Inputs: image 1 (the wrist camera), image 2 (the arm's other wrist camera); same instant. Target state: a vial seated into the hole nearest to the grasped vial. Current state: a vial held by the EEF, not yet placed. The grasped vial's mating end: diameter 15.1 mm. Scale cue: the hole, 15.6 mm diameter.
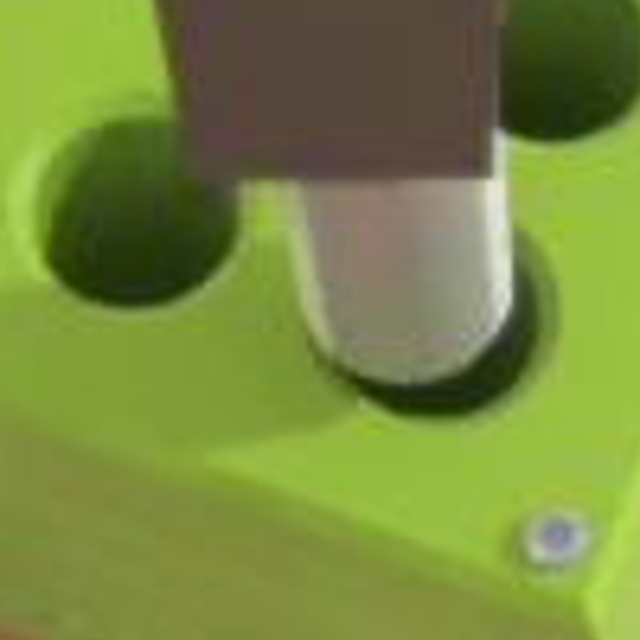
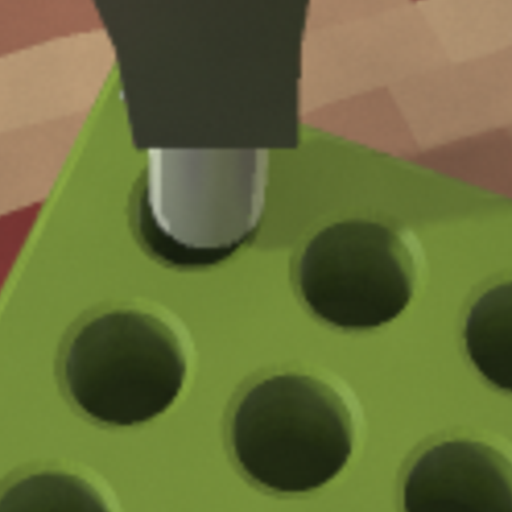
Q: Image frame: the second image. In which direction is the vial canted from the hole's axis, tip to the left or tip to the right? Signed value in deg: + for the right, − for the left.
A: -2.1

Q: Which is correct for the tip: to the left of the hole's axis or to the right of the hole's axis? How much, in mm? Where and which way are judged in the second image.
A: Right, 2 mm

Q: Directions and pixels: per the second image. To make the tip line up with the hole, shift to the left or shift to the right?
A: Left
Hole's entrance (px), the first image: (432, 311)
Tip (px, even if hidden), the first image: (407, 289)
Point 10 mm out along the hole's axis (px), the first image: (429, 255)
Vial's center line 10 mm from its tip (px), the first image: (398, 230)
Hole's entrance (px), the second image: (195, 209)
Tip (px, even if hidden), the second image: (207, 198)
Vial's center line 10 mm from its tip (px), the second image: (208, 168)
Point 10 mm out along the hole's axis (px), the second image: (193, 179)
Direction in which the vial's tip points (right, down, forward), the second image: [-0.03, 0.43, 0.90]
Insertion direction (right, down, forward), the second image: [0.00, 0.44, 0.90]
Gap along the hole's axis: 4 mm
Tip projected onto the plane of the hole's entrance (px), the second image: (207, 209)
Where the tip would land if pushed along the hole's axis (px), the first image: (408, 310)
